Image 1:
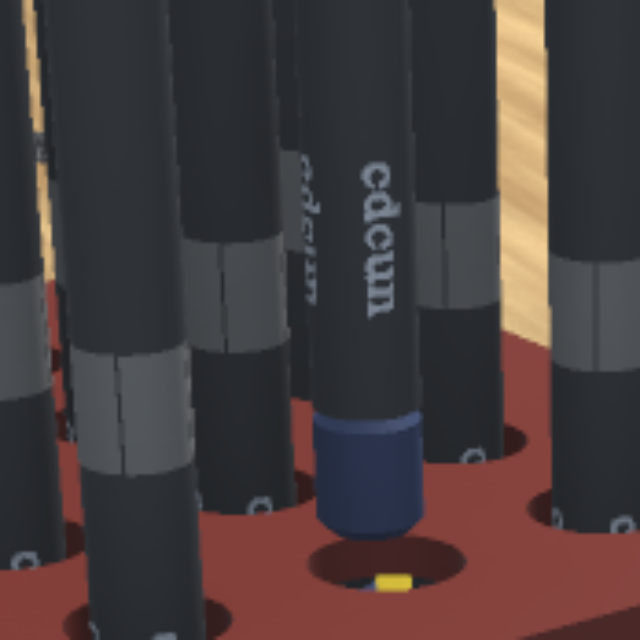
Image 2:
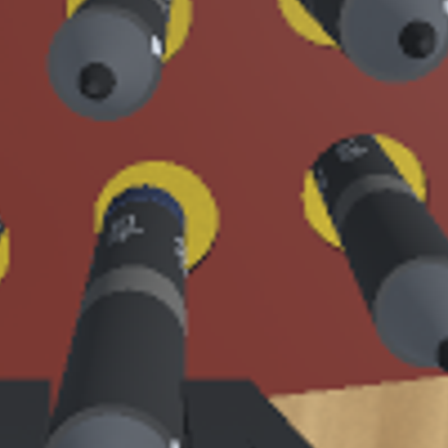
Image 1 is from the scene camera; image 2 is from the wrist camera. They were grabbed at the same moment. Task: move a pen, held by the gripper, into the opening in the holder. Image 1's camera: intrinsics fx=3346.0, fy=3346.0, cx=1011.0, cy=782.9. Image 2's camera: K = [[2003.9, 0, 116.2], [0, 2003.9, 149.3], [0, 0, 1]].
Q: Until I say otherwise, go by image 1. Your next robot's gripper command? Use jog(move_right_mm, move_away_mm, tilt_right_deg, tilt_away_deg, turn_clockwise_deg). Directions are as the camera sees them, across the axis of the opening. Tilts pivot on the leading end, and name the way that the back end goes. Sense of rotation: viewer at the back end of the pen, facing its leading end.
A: jog(1.1, 0.1, 0, 0, 0)
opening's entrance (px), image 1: (386, 562)
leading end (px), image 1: (371, 527)
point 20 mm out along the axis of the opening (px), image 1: (377, 309)
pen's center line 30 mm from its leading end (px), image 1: (356, 137)
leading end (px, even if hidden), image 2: (144, 224)
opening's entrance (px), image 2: (155, 223)
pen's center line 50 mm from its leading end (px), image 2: (128, 346)
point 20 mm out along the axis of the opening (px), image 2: (151, 261)
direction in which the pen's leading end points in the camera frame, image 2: [0.04, -0.13, 0.99]
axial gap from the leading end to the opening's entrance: 2.9 mm
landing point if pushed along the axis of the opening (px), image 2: (145, 219)
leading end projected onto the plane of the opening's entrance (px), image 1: (372, 563)
